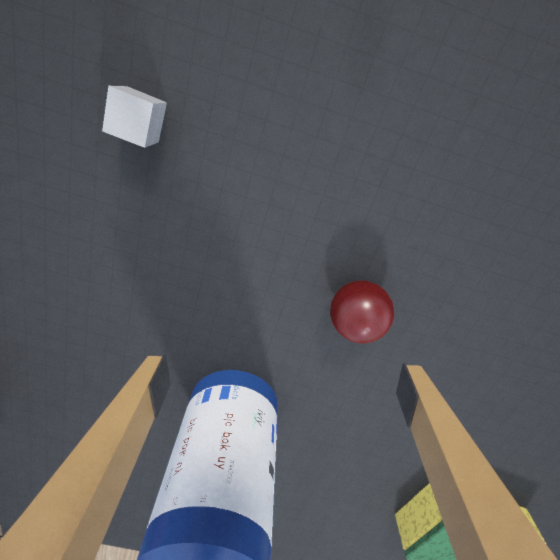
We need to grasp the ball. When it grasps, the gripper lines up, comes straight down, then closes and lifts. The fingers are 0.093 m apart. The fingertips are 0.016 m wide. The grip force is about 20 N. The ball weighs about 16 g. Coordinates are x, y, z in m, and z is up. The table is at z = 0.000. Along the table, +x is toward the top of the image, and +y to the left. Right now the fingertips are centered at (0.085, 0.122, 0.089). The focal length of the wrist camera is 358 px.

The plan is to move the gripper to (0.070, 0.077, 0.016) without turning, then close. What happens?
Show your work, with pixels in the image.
Open fingertips: (281, 306) and (437, 311)
Their height above the table: 0.016 m
Way in: clear.
The fingers overlap it by 0.021 m from their tips.
Width at the pads: 0.036 m
Once gripped, the pads press on it head-on.
Weight: about 16 g
Center of mass: (361, 311), 0.000 m horizontally from the middle of where it's gripped
The pads can hold that.
Answer: It's held firmly, and lifts cleanly.
